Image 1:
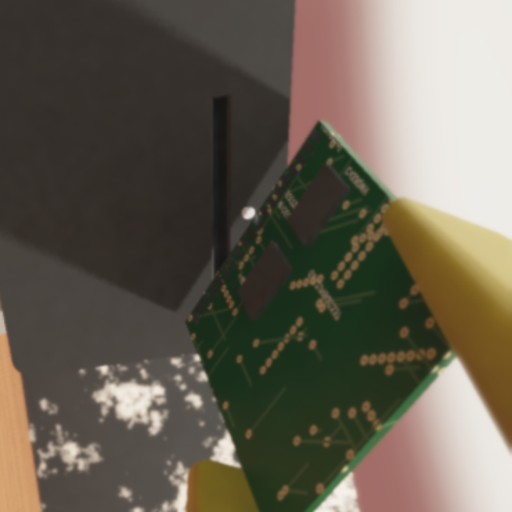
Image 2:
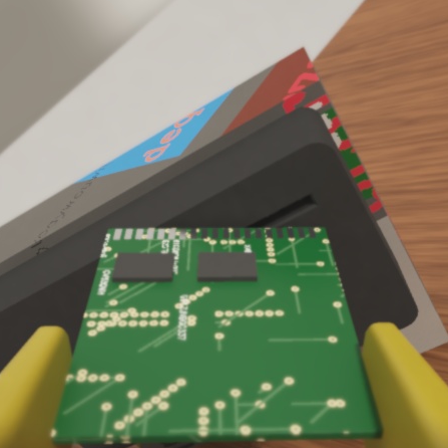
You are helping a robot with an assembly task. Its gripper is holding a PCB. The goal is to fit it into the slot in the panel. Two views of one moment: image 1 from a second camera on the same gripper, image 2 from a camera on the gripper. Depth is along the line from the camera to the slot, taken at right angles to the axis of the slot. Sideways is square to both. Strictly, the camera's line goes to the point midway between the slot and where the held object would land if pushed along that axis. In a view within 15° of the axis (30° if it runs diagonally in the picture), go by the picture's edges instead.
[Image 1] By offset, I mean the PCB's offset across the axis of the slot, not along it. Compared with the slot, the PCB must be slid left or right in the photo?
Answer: Left

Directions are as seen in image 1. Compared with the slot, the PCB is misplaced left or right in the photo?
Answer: Right

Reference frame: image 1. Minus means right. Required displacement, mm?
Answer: 3 mm

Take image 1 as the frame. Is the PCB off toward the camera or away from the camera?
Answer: away from the camera

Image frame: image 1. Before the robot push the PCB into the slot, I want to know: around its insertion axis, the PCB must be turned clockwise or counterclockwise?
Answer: Counterclockwise

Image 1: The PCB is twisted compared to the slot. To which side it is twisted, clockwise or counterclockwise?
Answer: Clockwise

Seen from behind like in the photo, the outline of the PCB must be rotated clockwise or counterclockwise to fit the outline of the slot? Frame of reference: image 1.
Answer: counterclockwise
